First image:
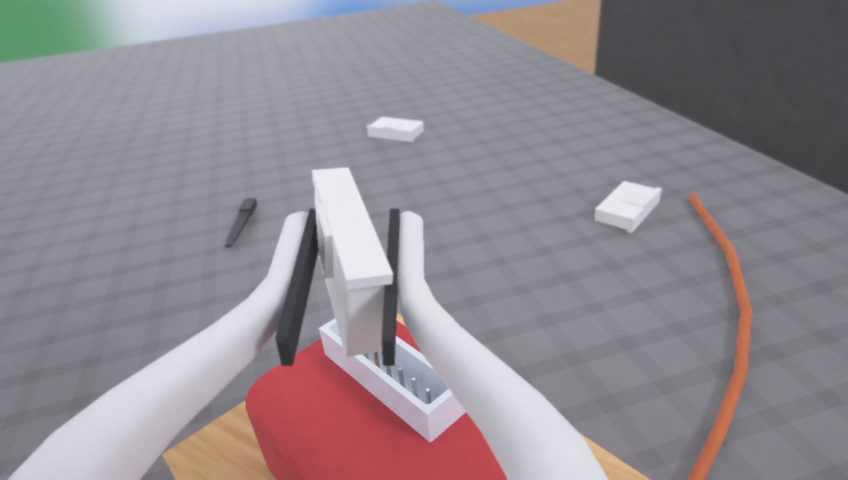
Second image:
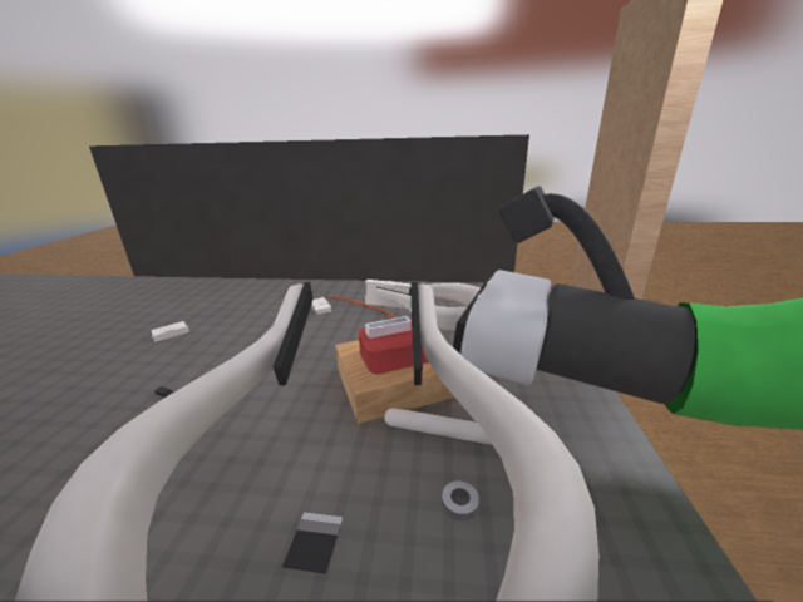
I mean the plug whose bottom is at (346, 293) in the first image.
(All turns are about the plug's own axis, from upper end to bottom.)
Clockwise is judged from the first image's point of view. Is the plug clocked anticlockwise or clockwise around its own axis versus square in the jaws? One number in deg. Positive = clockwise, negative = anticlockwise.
-17

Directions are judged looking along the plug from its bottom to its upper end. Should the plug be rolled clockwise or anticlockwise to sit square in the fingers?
anticlockwise

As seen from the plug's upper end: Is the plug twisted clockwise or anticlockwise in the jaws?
anticlockwise
